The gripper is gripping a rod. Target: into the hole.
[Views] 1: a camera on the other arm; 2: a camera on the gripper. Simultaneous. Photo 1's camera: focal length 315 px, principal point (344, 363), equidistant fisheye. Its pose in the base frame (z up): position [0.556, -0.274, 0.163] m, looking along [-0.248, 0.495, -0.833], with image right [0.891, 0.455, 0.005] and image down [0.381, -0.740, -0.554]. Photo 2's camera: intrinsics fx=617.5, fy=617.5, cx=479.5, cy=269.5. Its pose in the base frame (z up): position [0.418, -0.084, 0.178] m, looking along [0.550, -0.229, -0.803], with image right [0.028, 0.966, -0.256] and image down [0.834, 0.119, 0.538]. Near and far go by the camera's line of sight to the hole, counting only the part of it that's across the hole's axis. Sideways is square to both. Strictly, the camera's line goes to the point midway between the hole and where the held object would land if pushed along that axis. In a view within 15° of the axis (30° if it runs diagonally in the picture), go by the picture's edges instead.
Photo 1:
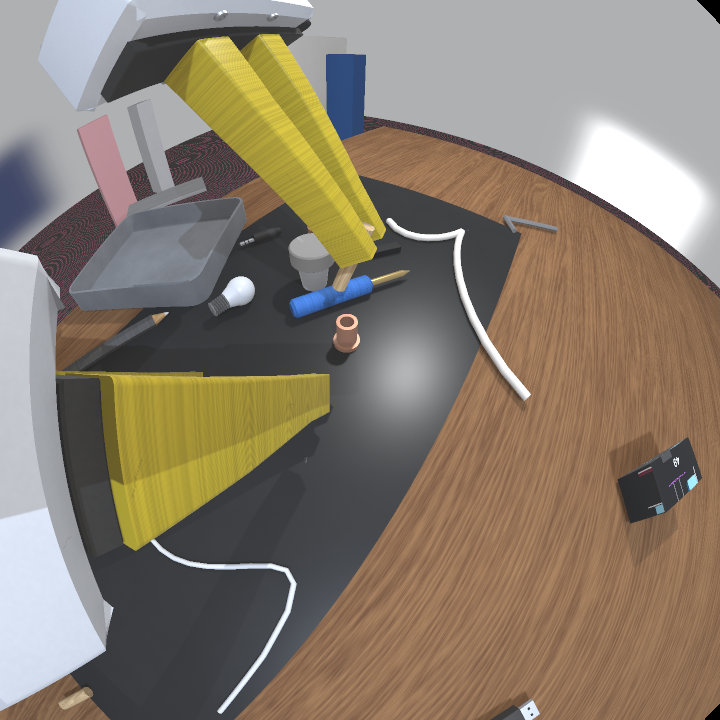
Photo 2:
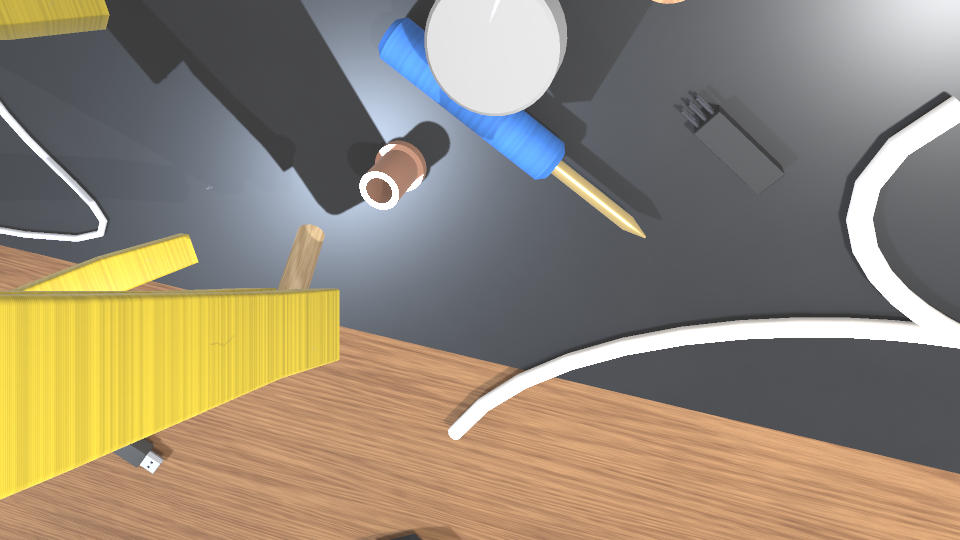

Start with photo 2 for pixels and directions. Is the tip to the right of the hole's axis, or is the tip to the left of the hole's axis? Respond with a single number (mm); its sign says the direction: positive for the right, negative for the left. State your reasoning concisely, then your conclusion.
Tip at (311, 233), hole at (379, 190)
Gap along the axis ≈ 32.1 mm
Pushed straight in, it lands at (360, 182)
Its miss has a component of 19.1 px to the left
Scale that way ≈ 3.32 px/mm
Offset = 19.1 / 3.32 = 5.8 mm
Answer: -5.8

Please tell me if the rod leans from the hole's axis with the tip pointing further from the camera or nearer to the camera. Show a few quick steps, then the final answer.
Tip at (311, 233)
10 mm back along its center line: (302, 261)
If it were straight, that would be at (292, 252)
The difference has a component of 2.2 px further from the camera
At about 2.82 px/mm, that's 2.2 / 2.82 = 0.8 mm
Its tail end leans asin(0.8 / 10) = 5° that way, so its tip points nearer to the camera
Answer: nearer

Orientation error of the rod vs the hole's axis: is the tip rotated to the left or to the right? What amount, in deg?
left, 19°
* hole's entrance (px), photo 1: (347, 321)
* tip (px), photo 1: (338, 286)
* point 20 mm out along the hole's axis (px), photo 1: (347, 298)
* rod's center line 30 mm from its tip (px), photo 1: (360, 240)
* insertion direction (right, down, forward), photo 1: [-0.01, 0.55, 0.83]
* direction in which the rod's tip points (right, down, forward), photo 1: [-0.34, 0.55, 0.76]
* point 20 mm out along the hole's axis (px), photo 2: (351, 221)
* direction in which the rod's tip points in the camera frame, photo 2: [0.06, -0.76, 0.64]
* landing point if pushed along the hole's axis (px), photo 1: (339, 326)

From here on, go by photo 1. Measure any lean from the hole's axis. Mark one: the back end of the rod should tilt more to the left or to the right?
left
